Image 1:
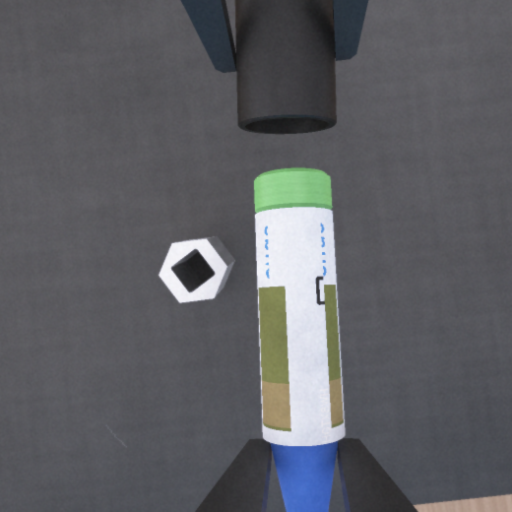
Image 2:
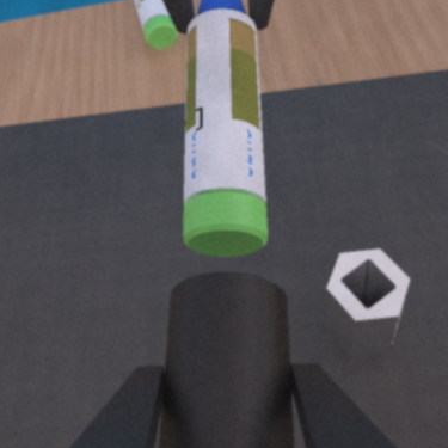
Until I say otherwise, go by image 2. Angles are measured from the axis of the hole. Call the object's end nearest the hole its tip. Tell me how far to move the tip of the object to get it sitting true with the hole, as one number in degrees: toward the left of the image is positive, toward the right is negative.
2.0°

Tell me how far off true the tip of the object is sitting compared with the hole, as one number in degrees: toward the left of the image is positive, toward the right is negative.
-2.0°

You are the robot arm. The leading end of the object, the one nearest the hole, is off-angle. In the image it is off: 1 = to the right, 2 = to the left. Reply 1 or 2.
1

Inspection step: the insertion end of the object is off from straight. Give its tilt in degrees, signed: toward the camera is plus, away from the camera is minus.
-8.3°

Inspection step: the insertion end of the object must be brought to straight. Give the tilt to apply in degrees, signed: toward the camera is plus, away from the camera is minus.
8.3°

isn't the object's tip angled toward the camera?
no

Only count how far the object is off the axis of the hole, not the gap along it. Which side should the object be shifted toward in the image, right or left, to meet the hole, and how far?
Right, 1 mm
